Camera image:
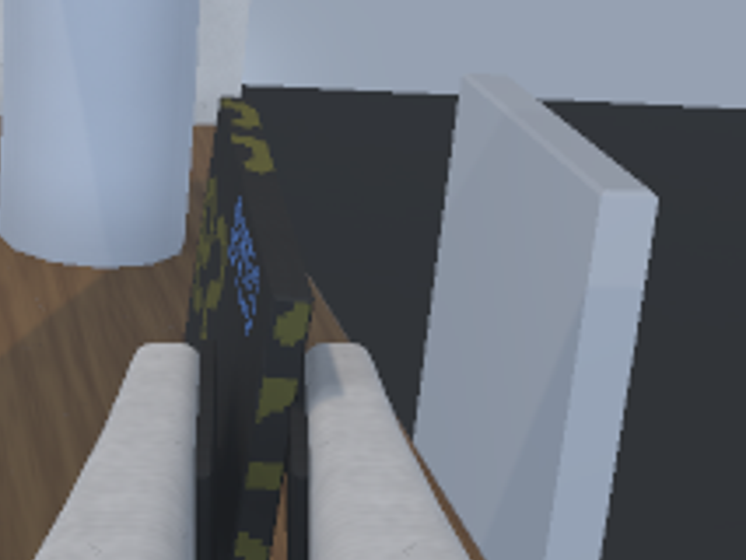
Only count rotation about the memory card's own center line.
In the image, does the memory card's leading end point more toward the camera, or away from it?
away
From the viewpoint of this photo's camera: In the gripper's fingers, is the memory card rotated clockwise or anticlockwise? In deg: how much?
clockwise, 8.4 degrees
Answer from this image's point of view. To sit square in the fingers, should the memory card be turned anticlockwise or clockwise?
anticlockwise
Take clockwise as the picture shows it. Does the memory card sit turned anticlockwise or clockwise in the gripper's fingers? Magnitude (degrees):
clockwise, 8.4 degrees
